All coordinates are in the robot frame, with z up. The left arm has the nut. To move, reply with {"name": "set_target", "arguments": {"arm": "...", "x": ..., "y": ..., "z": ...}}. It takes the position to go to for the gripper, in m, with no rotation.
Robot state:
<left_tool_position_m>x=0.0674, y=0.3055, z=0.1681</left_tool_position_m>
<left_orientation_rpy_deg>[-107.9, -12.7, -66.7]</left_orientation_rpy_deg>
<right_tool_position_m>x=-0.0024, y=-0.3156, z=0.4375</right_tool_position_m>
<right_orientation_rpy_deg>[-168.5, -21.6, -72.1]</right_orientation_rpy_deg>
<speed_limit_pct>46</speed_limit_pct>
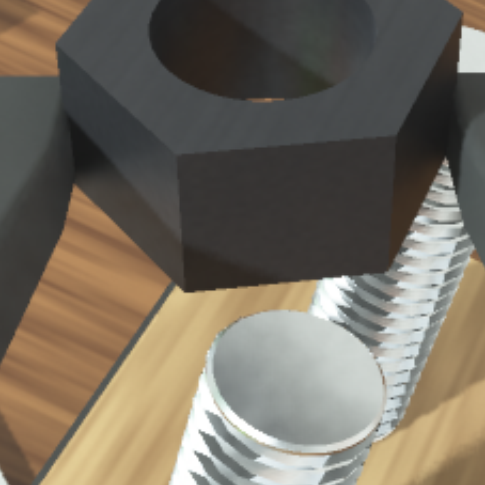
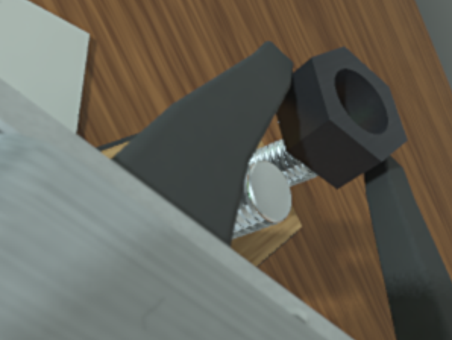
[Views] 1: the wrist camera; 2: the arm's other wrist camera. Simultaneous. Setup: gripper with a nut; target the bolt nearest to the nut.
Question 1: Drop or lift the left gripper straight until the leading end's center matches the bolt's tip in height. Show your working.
Now at x=0.0674, y=0.3055, z=0.1681
Move by x=0.0000, y=0.0000, z=-0.0206
x: 0.0674 + 0.0000 = 0.0674
y: 0.3055 + 0.0000 = 0.3055
z: 0.1681 - 0.0206 = 0.1475
Answer: {"name": "set_target", "arguments": {"arm": "left", "x": 0.0674, "y": 0.3055, "z": 0.1475}}

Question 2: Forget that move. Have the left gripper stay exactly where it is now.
{"name": "set_target", "arguments": {"arm": "left", "x": 0.0674, "y": 0.3055, "z": 0.1681}}
